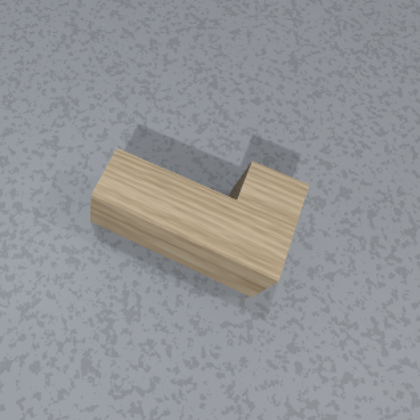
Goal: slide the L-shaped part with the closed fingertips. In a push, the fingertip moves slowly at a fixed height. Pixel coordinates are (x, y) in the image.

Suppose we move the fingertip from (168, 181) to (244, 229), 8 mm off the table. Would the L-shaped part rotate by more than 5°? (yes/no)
yes

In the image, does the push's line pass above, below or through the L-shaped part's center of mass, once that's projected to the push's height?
Above it

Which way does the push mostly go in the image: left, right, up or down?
right
